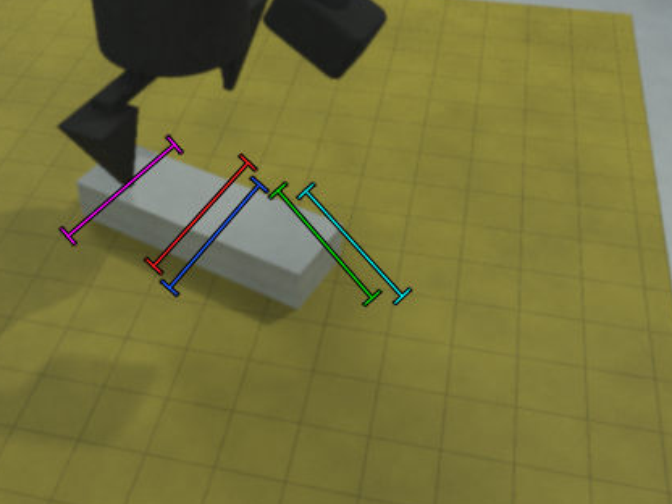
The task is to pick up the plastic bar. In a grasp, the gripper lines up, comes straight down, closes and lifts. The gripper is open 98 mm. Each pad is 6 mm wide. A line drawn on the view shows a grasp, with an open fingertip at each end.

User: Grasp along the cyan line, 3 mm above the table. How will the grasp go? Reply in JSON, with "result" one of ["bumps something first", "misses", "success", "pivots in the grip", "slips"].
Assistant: {"result": "misses"}
